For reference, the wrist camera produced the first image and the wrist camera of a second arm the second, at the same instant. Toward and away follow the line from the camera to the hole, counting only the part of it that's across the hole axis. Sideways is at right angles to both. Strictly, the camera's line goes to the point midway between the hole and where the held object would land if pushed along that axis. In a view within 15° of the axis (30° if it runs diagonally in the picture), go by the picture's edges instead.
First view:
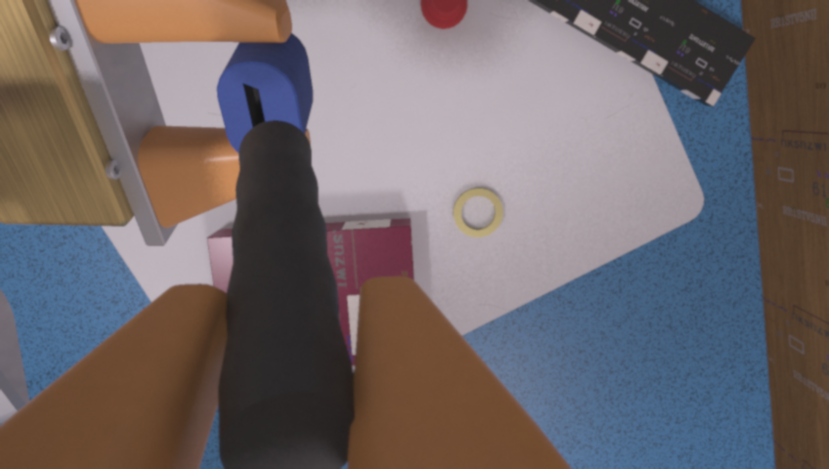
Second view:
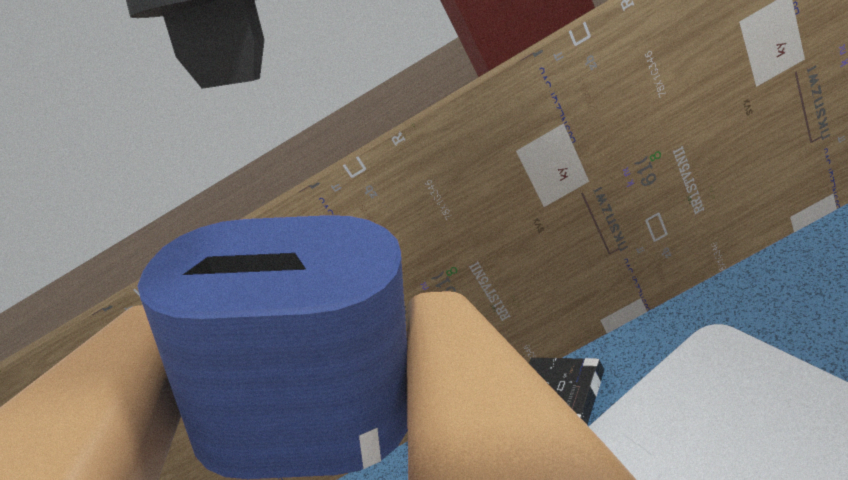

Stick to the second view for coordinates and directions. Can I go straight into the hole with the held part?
No. Swing the held part's tail end 4 degrees right and 13 degrees closer to the camera, pivoting on its tip. Twist it 32 degrees counterclockwise, as seen from its tail end. Shift the held part 2 mm left and 7 mm closer to the camera. Then guide it straight in.
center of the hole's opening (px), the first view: (255, 107)
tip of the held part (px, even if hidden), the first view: (275, 142)
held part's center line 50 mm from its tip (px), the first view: (281, 276)
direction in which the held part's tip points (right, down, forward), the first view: [-0.22, -0.49, 0.84]
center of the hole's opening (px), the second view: (247, 263)
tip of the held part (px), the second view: (233, 83)
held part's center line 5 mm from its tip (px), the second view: (218, 29)
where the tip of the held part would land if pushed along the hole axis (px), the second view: (262, 228)
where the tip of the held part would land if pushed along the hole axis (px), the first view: (286, 107)
